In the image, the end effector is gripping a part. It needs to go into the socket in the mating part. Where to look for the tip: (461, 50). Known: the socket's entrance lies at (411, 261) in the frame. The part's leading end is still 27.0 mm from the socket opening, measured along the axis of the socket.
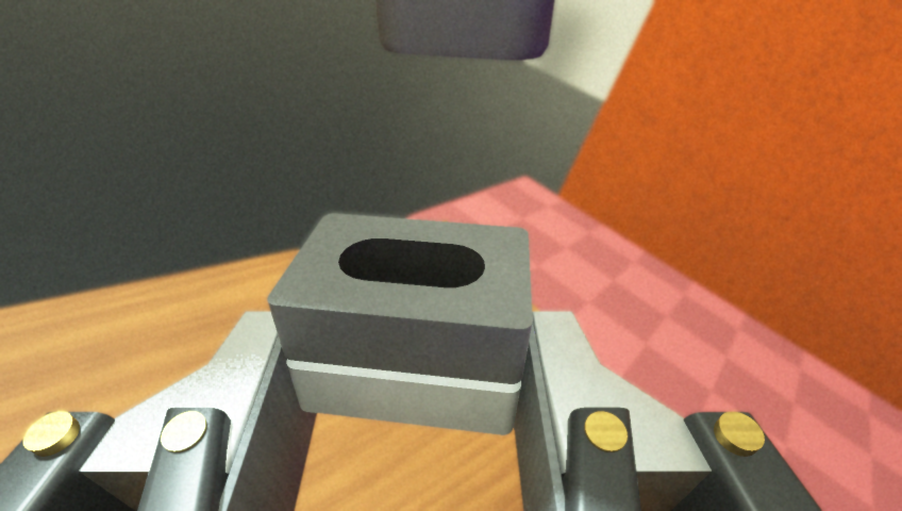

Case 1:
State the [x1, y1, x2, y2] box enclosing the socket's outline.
[338, 238, 484, 287]

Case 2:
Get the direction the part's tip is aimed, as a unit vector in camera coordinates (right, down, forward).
[-0.01, 0.80, 0.59]

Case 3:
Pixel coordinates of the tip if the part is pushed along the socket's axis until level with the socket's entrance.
(455, 248)

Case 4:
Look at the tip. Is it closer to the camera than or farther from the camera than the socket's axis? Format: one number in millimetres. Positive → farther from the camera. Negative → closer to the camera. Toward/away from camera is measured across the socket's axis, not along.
3

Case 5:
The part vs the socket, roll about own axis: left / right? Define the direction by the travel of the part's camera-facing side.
left

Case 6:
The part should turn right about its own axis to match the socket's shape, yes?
yes
